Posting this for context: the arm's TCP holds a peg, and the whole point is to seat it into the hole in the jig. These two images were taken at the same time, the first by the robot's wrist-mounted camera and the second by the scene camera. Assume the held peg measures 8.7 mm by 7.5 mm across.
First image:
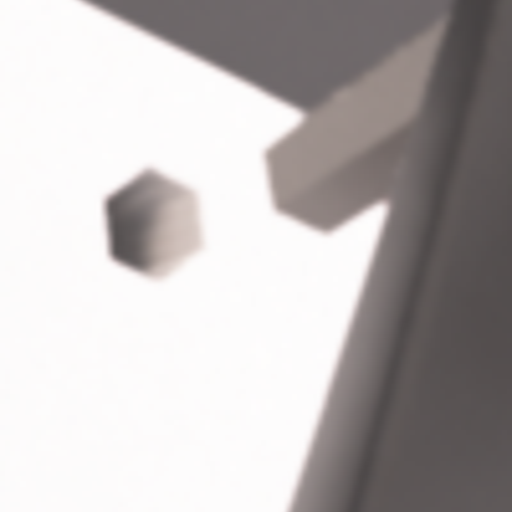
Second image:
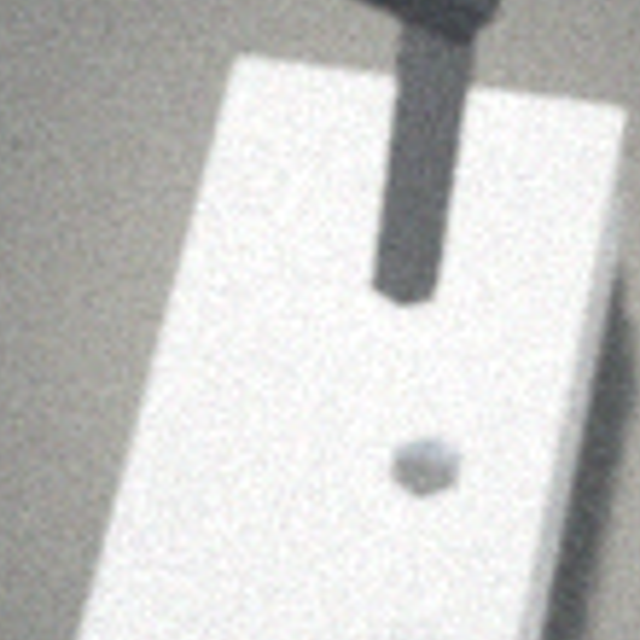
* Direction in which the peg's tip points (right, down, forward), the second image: [-0.08, 0.56, 0.83]
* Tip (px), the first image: (316, 176)
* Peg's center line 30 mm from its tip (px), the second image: (433, 84)
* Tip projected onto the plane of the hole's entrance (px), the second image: (412, 457)
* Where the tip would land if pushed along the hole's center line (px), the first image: (138, 240)

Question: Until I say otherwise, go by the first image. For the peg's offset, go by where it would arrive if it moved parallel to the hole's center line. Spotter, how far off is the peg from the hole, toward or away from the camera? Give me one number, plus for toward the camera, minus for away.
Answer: +1.8 mm
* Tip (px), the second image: (406, 280)

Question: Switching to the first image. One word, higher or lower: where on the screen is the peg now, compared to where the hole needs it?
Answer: lower

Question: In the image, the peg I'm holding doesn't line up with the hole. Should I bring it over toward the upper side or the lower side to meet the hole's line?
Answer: upper

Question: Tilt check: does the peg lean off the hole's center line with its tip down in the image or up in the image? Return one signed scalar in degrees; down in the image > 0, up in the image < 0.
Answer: 7

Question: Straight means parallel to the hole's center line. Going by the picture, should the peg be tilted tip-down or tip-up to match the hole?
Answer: tip-up
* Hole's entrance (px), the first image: (155, 224)
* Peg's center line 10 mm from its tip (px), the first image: (377, 135)
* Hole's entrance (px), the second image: (426, 466)
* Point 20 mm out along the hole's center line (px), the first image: (261, 185)

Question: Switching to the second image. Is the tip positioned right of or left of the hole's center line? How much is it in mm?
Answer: Left, 1.5 mm
